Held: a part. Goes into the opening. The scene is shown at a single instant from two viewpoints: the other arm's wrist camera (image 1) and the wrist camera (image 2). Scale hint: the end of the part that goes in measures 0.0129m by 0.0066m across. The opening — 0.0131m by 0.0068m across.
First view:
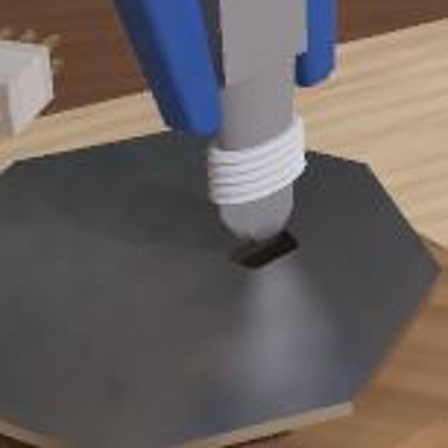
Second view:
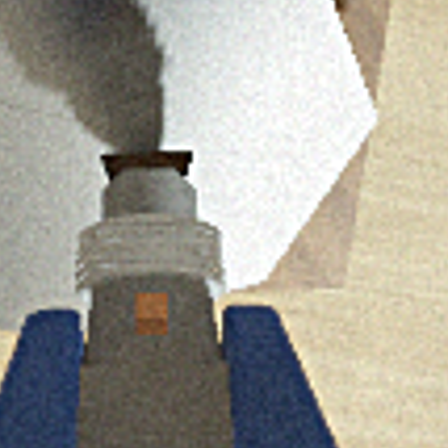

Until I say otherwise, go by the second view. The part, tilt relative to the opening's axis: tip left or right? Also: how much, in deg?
1° right
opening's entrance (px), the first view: [265, 250]
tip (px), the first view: [261, 232]
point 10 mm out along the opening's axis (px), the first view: [263, 202]
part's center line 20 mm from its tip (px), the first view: [255, 135]
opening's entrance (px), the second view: [147, 169]
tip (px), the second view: [148, 178]
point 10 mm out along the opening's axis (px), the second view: [149, 220]
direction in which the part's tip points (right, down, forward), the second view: [-0.04, -0.79, 0.61]
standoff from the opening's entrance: 3.0 mm
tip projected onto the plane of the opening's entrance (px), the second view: [147, 163]
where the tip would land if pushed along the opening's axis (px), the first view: [262, 247]
